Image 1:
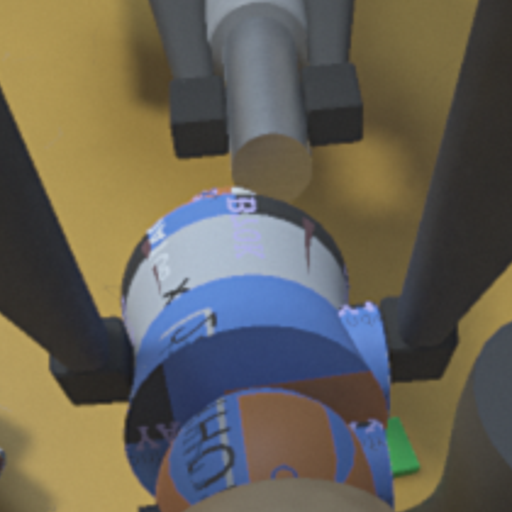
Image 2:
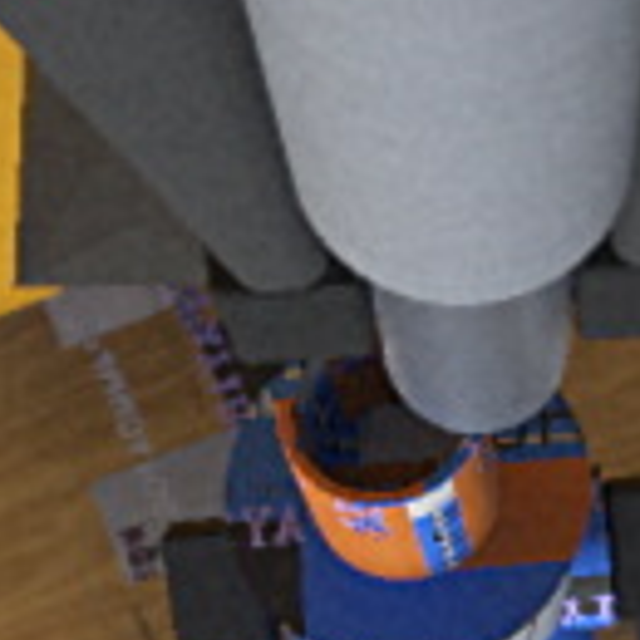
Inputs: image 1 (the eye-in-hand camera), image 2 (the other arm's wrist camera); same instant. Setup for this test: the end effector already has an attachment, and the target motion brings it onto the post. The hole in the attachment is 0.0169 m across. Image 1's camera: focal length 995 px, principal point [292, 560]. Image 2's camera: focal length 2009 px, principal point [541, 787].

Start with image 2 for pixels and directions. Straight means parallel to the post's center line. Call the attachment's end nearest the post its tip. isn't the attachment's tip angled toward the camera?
no
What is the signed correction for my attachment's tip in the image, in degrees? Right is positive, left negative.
2.7°
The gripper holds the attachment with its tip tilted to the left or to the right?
The tip is tilted to the left.
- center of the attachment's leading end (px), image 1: [226, 237]
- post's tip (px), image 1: [271, 170]
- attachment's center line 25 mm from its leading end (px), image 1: [238, 317]
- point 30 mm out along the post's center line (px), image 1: [283, 275]
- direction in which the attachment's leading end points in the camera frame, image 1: [-0.13, -0.74, 0.66]
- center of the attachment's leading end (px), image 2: [379, 409]
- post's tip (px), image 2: [476, 344]
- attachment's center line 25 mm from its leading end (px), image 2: [411, 506]
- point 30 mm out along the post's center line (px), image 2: [483, 441]
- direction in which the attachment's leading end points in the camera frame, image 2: [-0.06, -0.23, -0.97]
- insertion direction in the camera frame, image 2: [0.01, -0.11, -0.99]
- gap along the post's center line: 1.79 cm
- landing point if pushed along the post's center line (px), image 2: [365, 347]
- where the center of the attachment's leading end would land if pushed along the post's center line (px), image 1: [222, 176]
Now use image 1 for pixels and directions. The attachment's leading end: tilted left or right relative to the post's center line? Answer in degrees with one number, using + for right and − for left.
-3.2
